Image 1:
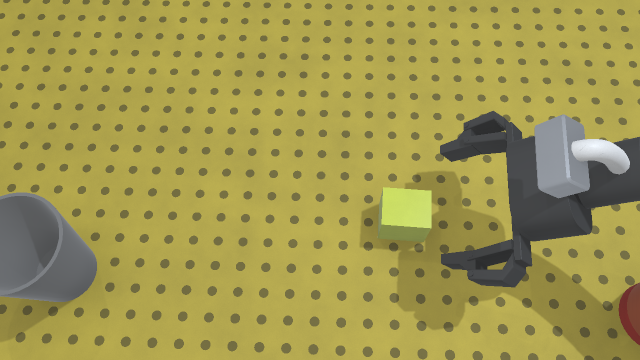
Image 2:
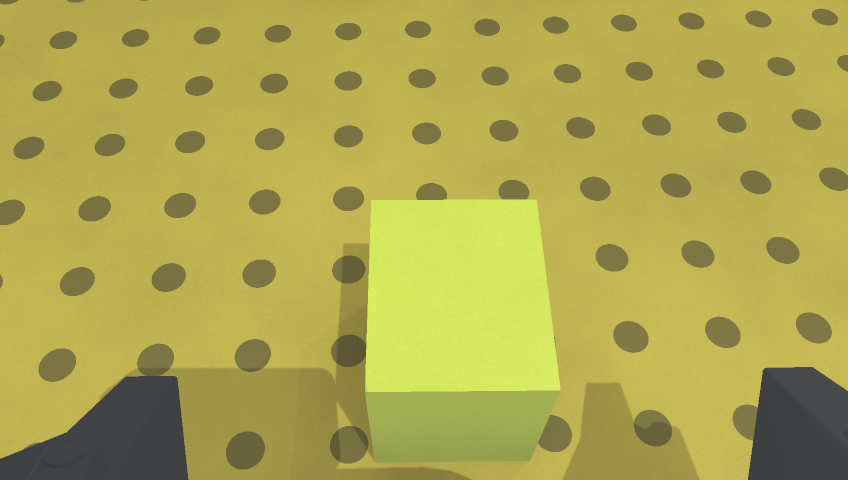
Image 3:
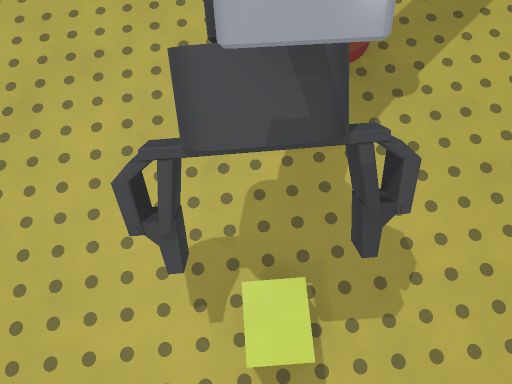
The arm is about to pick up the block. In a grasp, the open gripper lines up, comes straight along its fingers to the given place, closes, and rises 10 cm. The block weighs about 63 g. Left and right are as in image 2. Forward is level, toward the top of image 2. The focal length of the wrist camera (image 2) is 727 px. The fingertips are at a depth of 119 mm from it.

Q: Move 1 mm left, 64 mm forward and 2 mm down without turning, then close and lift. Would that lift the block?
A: No

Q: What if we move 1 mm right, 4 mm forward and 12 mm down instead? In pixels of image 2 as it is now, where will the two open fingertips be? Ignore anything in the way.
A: (210, 434) and (729, 426)
